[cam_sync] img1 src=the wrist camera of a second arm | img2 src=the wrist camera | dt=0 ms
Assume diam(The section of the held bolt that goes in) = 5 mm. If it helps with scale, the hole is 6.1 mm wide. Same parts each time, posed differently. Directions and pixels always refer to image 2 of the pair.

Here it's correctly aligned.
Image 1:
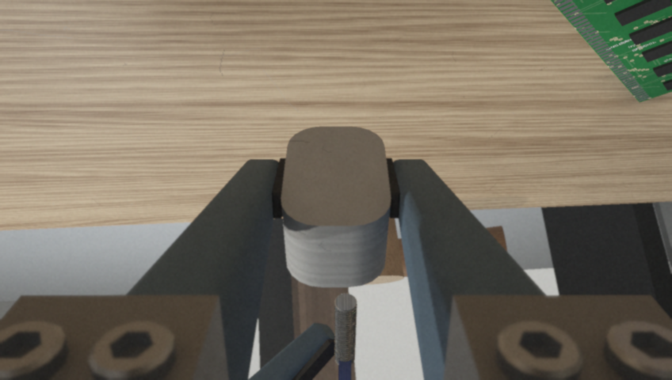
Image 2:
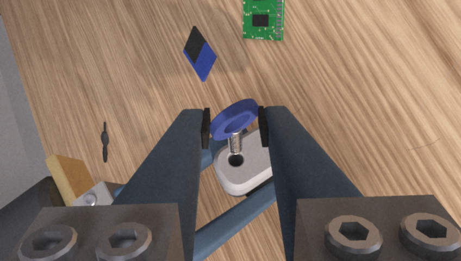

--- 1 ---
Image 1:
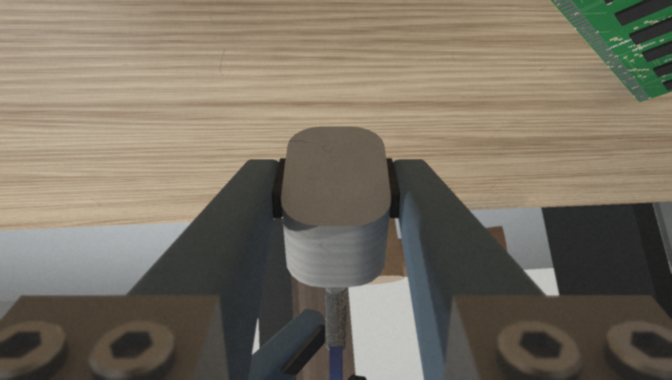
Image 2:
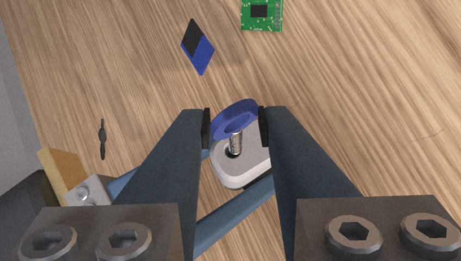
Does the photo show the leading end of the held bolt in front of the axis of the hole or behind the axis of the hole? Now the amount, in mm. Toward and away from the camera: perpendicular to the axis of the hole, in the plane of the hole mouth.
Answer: In front, 2 mm
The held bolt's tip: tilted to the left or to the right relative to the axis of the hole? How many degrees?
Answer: 0°
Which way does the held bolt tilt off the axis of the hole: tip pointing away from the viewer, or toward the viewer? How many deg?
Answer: 0°

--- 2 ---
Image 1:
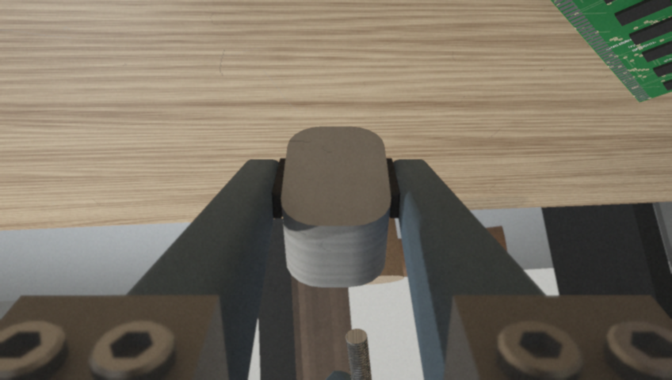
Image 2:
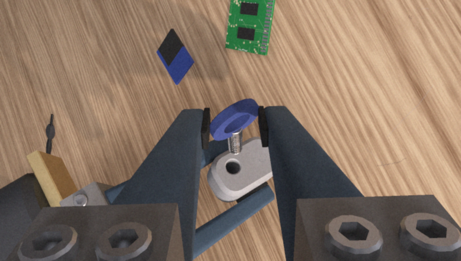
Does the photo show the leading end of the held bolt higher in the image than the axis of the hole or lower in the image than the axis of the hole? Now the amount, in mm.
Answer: Higher, 1 mm
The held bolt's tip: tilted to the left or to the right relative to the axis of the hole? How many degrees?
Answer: Right, 11°
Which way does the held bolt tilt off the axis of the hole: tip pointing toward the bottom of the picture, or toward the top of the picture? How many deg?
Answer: 0°

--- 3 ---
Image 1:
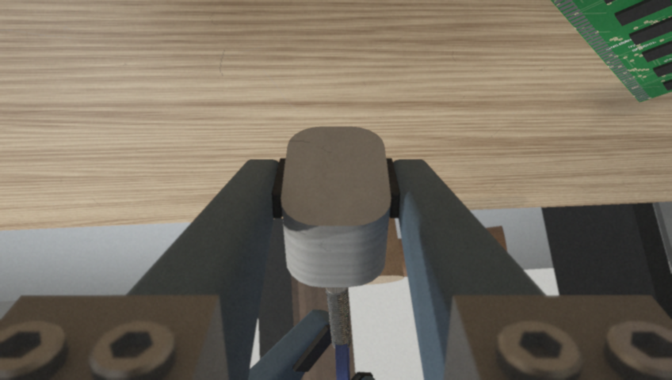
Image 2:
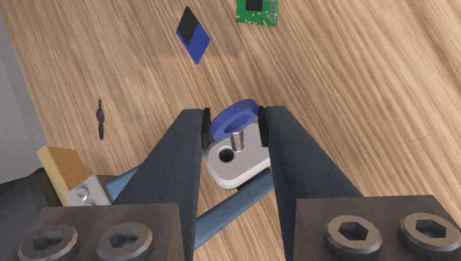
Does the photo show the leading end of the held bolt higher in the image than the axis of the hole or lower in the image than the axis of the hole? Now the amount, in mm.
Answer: 0 mm
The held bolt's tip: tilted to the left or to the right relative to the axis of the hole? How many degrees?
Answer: Right, 2°
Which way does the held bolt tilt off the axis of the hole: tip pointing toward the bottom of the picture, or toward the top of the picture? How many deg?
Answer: Down, 3°

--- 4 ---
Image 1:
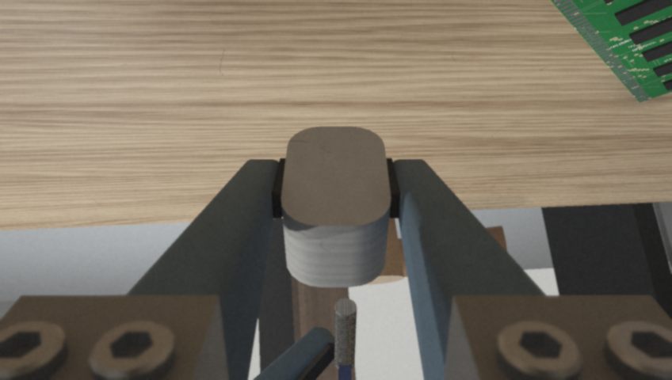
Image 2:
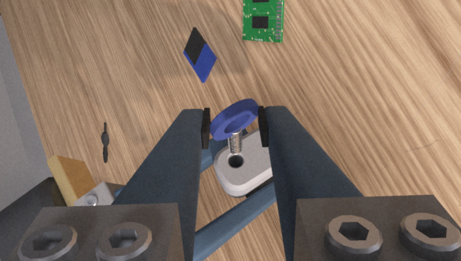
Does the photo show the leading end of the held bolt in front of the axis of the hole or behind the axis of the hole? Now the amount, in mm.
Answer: 0 mm
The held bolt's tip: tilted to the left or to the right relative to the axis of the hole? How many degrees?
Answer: 0°
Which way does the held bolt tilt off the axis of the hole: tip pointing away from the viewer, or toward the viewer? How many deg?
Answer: 0°
